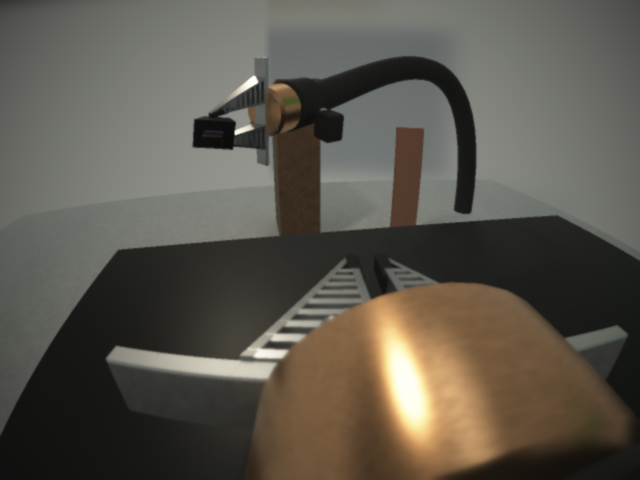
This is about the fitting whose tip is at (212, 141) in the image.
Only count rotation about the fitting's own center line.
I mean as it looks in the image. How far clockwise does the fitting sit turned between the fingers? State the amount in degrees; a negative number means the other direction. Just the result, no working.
9
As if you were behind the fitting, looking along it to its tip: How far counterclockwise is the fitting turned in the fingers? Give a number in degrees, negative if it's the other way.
9
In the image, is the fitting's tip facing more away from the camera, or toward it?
toward
